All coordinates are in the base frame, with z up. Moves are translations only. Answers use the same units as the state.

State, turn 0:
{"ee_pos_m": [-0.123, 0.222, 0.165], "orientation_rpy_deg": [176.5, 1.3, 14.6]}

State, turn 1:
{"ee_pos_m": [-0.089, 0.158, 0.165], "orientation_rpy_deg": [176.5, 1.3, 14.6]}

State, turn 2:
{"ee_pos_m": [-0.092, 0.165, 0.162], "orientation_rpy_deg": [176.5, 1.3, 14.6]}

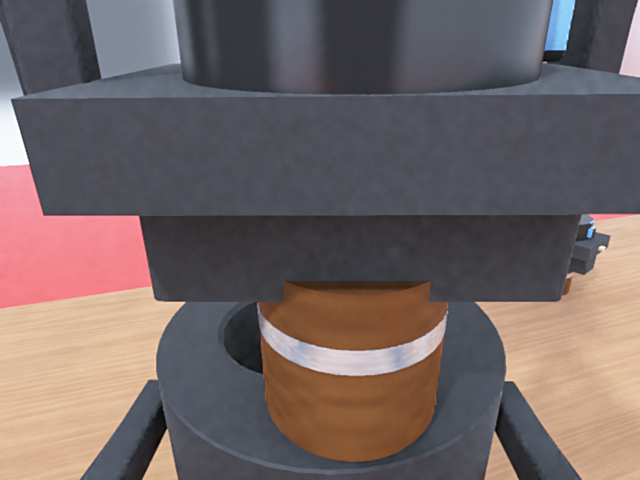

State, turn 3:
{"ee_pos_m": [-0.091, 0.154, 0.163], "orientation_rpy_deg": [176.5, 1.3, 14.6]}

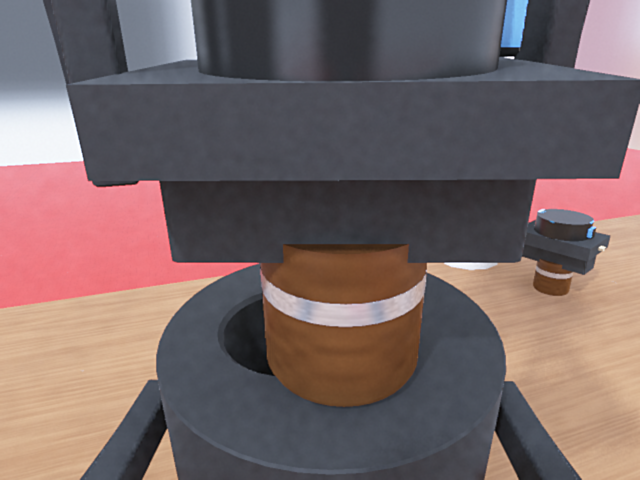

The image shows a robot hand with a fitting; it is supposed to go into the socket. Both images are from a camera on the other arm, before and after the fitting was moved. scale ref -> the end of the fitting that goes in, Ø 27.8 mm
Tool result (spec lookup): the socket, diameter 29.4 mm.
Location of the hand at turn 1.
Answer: [-0.089, 0.158, 0.165]
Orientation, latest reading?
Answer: [176.5, 1.3, 14.6]
